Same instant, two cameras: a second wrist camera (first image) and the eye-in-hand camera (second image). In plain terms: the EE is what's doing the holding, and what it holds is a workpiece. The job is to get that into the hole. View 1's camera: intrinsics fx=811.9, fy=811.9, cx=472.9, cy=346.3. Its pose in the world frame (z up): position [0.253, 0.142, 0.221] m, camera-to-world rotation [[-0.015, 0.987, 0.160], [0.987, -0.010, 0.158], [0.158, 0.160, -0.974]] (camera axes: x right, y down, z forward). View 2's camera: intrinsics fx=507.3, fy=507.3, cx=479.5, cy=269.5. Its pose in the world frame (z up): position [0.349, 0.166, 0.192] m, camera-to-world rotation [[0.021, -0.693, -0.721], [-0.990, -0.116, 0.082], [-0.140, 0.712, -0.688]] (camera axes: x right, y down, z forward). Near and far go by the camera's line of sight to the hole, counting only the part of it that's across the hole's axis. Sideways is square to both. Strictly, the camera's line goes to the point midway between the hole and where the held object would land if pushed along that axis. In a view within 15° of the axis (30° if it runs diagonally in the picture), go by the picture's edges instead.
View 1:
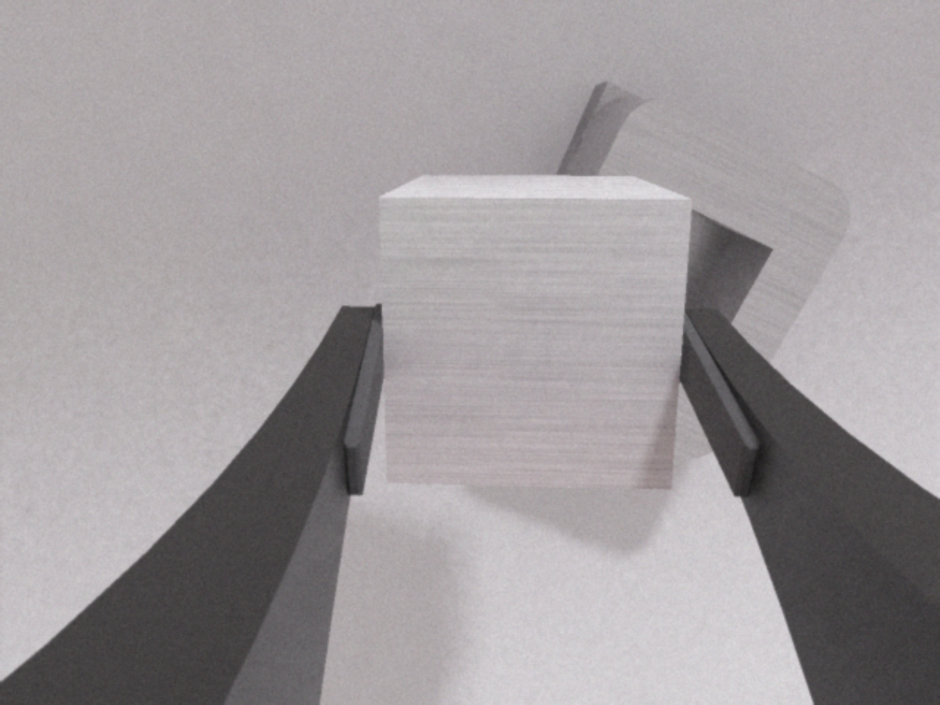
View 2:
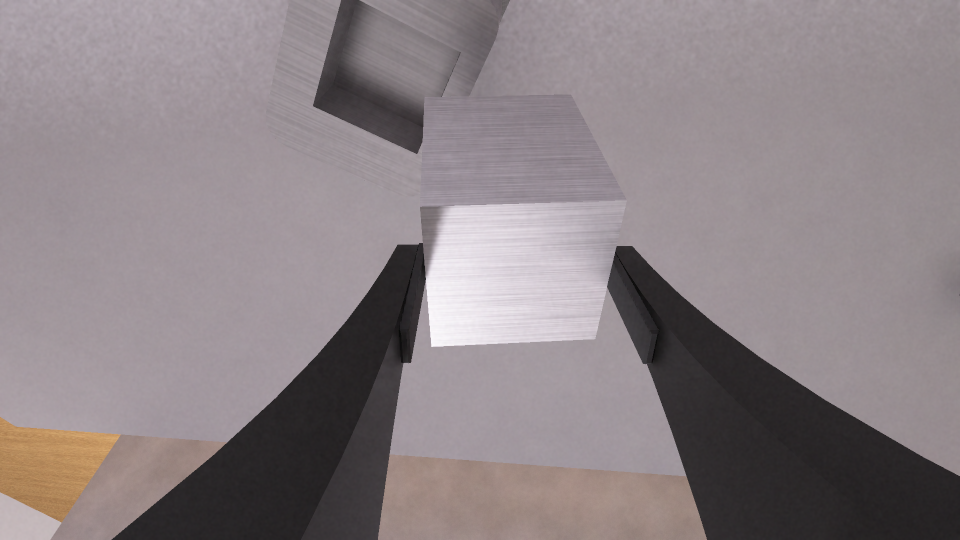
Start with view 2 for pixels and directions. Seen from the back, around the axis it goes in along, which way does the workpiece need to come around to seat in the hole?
Clockwise
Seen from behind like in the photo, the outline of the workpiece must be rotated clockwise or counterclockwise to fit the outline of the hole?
clockwise
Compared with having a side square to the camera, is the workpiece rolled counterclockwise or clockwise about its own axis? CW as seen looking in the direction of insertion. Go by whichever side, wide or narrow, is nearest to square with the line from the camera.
clockwise
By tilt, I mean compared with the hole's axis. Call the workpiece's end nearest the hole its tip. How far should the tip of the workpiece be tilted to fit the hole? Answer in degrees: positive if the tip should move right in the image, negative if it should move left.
+8°
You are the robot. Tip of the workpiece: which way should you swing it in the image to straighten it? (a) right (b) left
a
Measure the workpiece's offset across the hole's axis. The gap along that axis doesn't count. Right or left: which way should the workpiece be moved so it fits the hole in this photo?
left
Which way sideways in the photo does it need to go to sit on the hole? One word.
left
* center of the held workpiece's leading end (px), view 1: [525, 278]
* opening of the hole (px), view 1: [665, 289]
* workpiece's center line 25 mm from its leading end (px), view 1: [527, 305]
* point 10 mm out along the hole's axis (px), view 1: [678, 299]
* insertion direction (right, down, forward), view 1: [-0.09, -0.30, 0.95]
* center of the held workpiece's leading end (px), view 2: [496, 161]
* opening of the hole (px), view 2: [383, 80]
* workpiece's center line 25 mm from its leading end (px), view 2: [505, 210]
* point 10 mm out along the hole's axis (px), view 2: [376, 90]
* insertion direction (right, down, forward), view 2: [0.07, -0.61, 0.79]
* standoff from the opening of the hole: 3.47 cm
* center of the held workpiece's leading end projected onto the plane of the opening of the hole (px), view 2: [501, 117]
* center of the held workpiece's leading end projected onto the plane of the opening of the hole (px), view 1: [502, 245]
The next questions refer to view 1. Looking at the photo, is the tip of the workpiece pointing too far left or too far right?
It's pointing too far right.
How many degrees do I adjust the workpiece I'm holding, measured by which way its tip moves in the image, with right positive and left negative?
-8°
